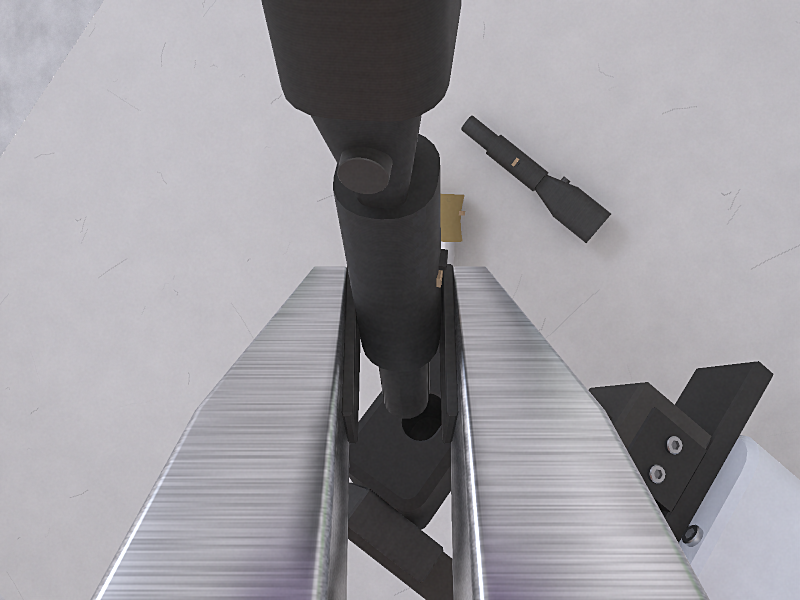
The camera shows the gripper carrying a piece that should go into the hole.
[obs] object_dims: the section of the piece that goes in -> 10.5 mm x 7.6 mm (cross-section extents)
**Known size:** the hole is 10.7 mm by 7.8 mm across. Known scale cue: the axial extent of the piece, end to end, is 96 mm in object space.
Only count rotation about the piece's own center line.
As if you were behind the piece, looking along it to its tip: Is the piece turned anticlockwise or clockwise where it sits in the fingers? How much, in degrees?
Clockwise, 8°

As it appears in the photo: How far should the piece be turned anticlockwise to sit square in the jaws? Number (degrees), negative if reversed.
8
